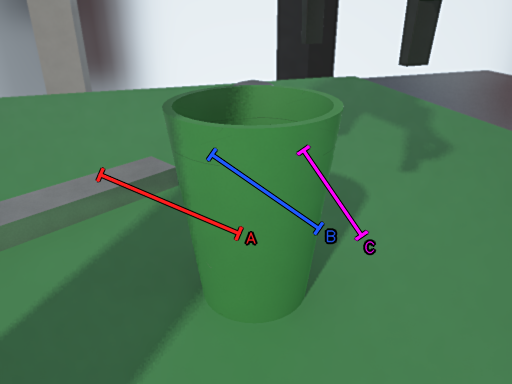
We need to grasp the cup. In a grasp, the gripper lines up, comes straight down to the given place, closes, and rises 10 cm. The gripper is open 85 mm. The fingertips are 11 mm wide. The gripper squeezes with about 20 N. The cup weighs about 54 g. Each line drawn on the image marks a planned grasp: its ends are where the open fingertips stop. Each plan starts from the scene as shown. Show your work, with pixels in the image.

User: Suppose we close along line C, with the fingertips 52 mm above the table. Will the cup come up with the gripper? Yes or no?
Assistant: Open fingertips: (303, 150) and (361, 235)
Way in: clear.
The fingers overlap it by 36 mm from their tips.
They meet a corner or a slope.
That's too steep for friction to hold.
Answer: No

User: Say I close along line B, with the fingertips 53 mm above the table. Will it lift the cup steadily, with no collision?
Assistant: Open fingertips: (211, 154) and (318, 228)
Way in: clear.
The fingers overlap it by 35 mm from their tips.
Width at the pads: 67 mm
Once gripped, the pads press on it head-on.
Weight: about 54 g
Center of mass: (253, 208), 2 mm horizontally from the middle of where it's gripped
The pads can hold that.
Answer: Yes.
